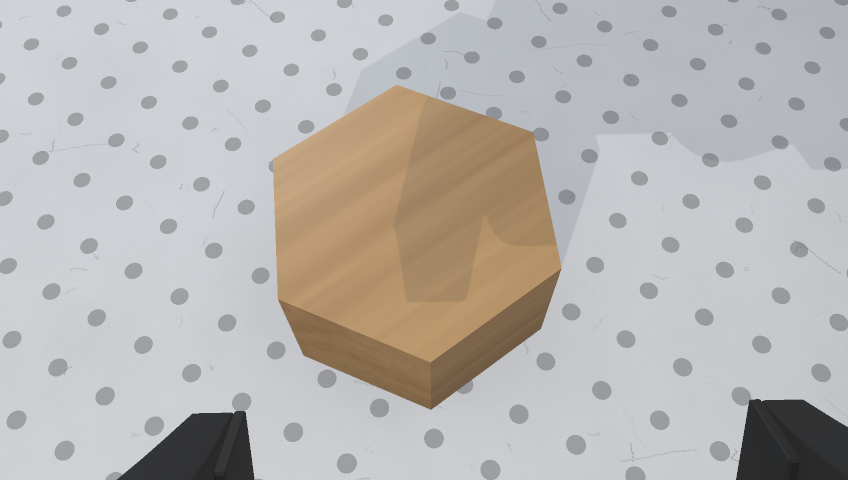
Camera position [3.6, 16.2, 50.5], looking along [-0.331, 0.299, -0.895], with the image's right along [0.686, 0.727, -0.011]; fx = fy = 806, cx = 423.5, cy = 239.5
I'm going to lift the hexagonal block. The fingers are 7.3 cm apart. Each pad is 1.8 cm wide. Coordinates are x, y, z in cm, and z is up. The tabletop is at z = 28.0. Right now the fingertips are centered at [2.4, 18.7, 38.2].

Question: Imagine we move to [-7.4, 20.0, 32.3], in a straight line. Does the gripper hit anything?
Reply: Yes.

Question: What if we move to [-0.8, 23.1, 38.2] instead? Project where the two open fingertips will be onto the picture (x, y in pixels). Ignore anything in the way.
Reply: [339, 156] and [747, 147]

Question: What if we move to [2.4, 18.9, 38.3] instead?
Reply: [265, 447] and [750, 436]
